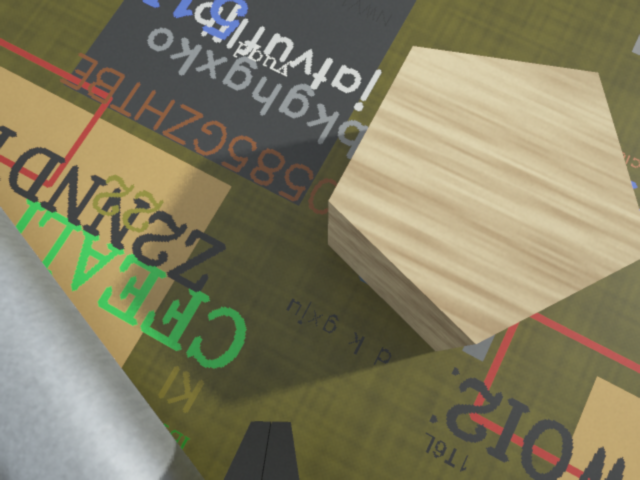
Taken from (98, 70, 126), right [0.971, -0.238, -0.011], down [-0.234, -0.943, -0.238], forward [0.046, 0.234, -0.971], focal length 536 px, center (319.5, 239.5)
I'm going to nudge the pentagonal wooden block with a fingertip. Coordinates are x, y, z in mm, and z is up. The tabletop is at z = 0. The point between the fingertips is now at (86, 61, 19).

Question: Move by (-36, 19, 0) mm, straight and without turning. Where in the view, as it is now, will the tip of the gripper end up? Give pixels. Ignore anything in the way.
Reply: (68, 381)

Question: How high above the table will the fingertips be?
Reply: 19 mm

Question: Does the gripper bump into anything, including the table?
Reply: Yes

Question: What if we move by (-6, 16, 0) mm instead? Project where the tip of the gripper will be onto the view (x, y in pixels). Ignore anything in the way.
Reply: (225, 357)
